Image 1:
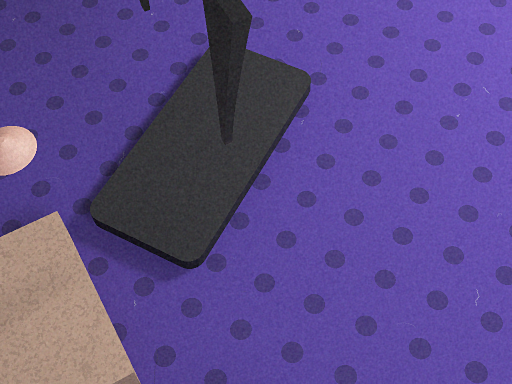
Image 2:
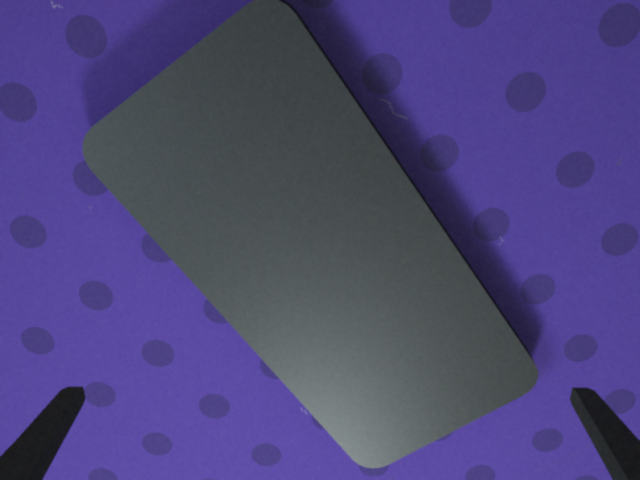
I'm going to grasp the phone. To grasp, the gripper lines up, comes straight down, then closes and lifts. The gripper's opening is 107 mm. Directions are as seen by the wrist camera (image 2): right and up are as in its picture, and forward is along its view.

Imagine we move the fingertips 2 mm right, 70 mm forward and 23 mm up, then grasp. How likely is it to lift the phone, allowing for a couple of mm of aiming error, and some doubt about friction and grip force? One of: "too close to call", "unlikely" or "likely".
too close to call

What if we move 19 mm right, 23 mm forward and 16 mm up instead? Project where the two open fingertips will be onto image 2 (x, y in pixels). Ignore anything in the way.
(192, 309) and (607, 309)

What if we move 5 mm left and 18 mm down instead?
(63, 473) and (549, 474)

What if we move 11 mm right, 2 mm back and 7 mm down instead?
(131, 428) and (627, 430)

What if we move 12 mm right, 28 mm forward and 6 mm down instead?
(168, 387) and (571, 388)

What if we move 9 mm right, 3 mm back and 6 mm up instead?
(120, 366) and (619, 367)

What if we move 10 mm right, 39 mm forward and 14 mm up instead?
(173, 310) and (550, 310)
